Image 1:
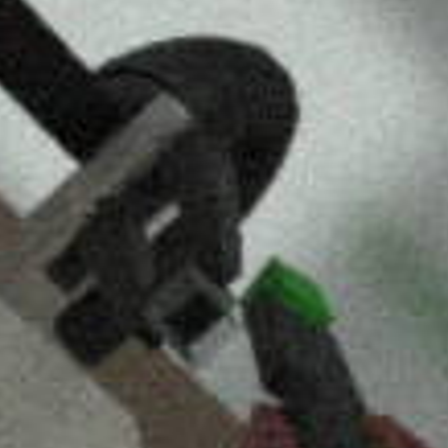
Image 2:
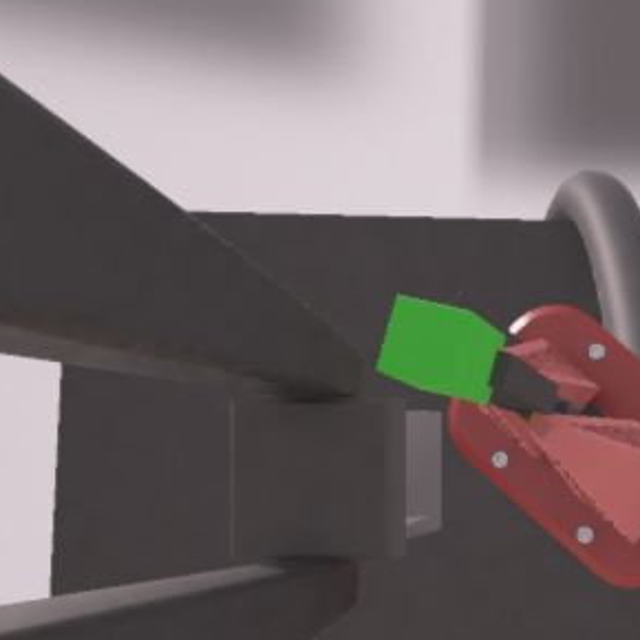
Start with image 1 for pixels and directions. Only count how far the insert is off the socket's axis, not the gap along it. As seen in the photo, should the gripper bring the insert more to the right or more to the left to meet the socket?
It should bring it more to the left.

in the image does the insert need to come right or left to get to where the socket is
left

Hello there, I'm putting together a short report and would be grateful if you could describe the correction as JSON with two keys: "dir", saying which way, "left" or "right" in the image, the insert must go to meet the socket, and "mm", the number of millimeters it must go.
{"dir": "left", "mm": 15}

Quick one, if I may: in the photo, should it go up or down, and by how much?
Down, 14 mm

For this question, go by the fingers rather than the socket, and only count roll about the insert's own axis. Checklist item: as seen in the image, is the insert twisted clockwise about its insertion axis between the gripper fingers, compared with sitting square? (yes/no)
Yes

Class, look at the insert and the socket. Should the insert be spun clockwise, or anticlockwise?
clockwise

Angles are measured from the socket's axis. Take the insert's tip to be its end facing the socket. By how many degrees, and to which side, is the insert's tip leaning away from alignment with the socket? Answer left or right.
7 degrees, right

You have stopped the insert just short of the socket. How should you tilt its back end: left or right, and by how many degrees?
Right, 7°

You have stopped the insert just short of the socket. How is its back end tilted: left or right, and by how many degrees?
Left, 7°

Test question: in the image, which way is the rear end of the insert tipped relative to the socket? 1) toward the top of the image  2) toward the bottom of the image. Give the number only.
2
